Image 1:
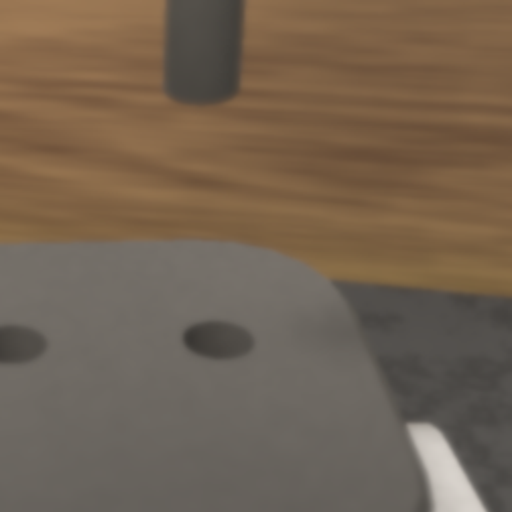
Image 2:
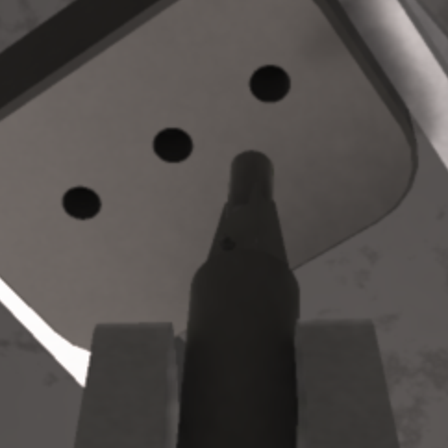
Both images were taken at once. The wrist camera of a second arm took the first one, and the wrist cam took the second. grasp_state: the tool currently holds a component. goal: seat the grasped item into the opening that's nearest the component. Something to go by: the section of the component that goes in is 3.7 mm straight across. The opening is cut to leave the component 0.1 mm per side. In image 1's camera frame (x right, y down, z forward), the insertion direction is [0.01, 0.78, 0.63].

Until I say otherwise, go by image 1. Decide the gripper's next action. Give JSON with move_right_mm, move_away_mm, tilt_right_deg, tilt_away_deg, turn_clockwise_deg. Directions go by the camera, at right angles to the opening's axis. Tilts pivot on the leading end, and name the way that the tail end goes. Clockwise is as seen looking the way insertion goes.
{"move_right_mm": 2.2, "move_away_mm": -0.1, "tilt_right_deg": 3, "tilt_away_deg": -1, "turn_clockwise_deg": 0}
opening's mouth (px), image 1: (218, 339)
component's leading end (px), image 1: (201, 91)
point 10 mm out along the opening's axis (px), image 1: (237, 171)
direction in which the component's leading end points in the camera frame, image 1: [0.05, 0.80, 0.60]
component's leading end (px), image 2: (251, 168)
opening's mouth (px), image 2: (270, 84)
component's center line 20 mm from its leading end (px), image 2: (244, 307)
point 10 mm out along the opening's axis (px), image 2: (273, 136)
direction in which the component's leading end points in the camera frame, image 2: [0.00, -0.64, 0.77]
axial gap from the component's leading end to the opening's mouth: 14.0 mm
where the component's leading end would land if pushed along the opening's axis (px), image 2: (248, 92)
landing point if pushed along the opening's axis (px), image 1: (178, 336)

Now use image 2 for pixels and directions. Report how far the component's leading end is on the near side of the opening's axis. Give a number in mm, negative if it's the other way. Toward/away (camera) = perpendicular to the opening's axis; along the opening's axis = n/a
-0.7
